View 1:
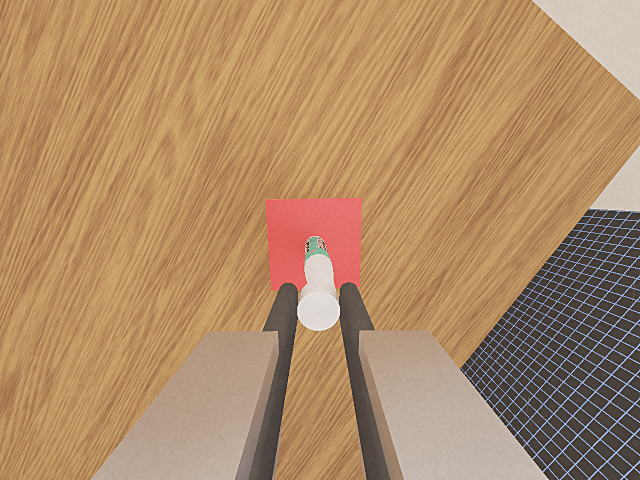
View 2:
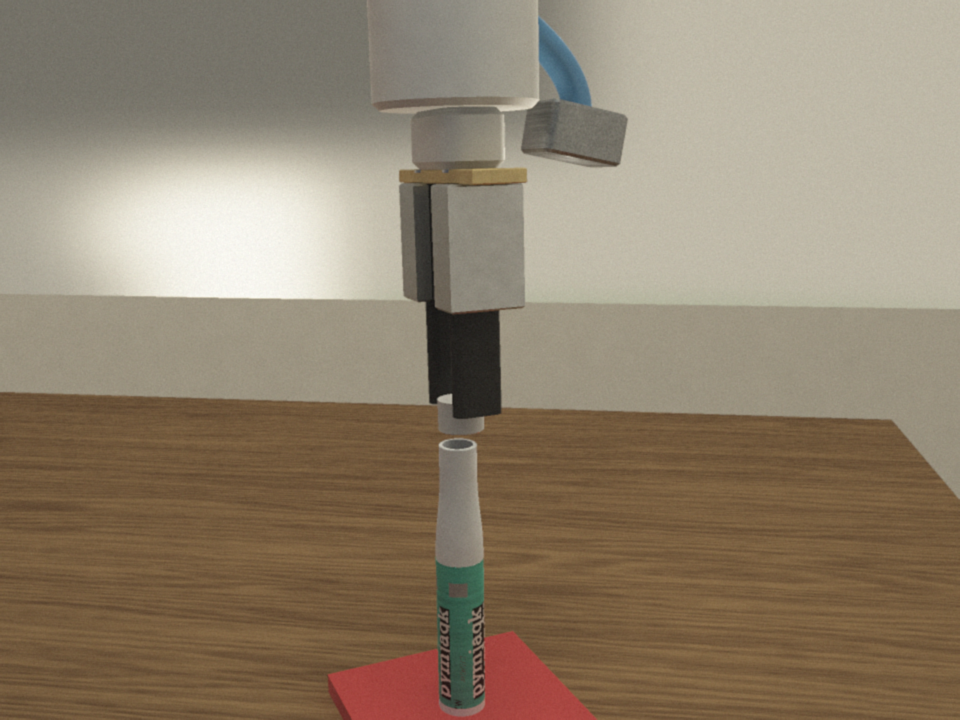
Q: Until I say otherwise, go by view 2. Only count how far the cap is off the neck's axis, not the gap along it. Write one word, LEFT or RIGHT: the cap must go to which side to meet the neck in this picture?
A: LEFT
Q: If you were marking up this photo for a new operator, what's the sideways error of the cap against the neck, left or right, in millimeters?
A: Right, 1.8 mm
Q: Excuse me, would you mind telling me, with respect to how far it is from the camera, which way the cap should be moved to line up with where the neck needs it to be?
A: Nearer the camera
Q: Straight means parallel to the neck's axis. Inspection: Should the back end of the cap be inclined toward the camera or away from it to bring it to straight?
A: The back end should be inclined 2.5° toward the camera.
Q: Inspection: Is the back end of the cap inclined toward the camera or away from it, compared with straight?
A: The back end is inclined 2.5° away from the camera.
